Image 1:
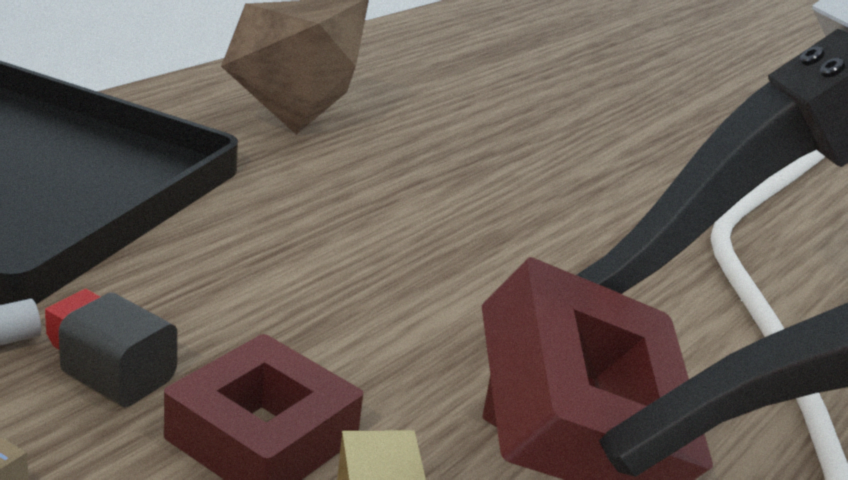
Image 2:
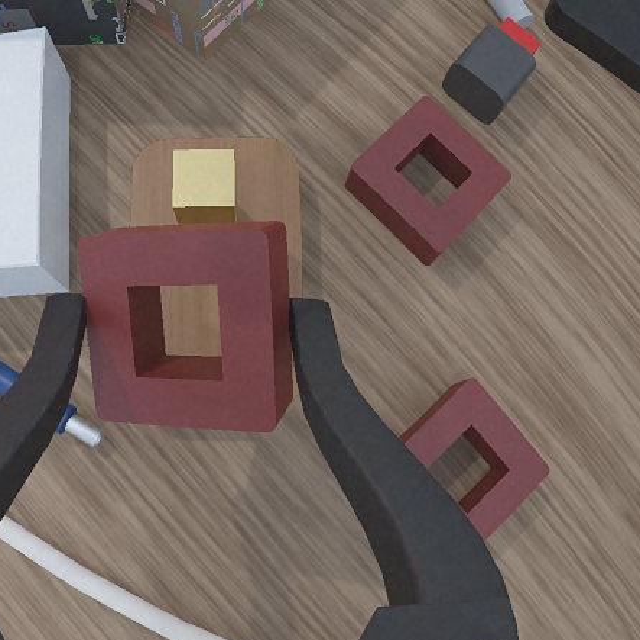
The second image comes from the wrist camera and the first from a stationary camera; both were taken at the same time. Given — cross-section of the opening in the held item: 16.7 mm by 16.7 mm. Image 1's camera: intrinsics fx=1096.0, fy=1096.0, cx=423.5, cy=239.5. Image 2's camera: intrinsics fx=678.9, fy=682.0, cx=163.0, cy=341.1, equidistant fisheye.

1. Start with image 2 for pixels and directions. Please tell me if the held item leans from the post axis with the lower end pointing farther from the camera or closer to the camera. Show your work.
Lower end at (202, 314)
10 mm back along its center line: (183, 326)
If it were straight, that would be at (198, 303)
The difference has a component of 18.3 px closer to the camera
At about 5.49 px/mm, that's 18.3 / 5.49 = 3.3 mm
Its tail end leans asin(3.3 / 10) = 19° that way, so its lower end points farther from the camera
Final answer: farther
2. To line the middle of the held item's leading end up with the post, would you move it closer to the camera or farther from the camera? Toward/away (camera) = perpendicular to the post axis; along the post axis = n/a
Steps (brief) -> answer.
Image 2: lower end at (202, 314), post at (203, 177)
Image 1: lower end at (567, 403), post at (383, 455)
Let g be the gap along the axis, d the offset away from image 2's camera, and s the offset to the right in image 2
s ≈ -6.1 mm
In image 2 it looks -25.8 mm out along the axis: 0.38 g + 0.92 d + 0.05 s = -25.8
In image 1 it looks 13.6 mm out along the axis: 0.76 g - 0.27 d + 0.59 s = 13.6
Solving: g = 11.1 mm, d = -32.3 mm
Final answer: farther
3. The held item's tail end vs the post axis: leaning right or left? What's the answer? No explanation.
left
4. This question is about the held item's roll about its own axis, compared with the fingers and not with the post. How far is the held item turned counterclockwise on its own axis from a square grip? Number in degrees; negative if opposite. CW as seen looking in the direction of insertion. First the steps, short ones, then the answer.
Across its lower end, its midline runs from (195, 223) to (208, 400)
Square in the fingers, that would run from (204, 223) to (199, 399)
So it's rolled about 6° counterclockwise
Final answer: 6
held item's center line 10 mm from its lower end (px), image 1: (601, 373)
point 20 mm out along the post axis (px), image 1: (395, 366)
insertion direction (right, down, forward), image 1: [-0.12, 0.86, 0.49]
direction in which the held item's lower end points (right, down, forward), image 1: [-0.54, 0.61, 0.58]
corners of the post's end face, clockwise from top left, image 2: (173, 150), (234, 149), (234, 205), (172, 206)
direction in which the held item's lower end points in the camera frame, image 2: [0.38, -0.26, 0.89]
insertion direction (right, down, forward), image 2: [0.12, 0.15, 0.98]
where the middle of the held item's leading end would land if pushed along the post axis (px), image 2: (205, 324)
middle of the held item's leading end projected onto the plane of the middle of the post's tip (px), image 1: (555, 451)
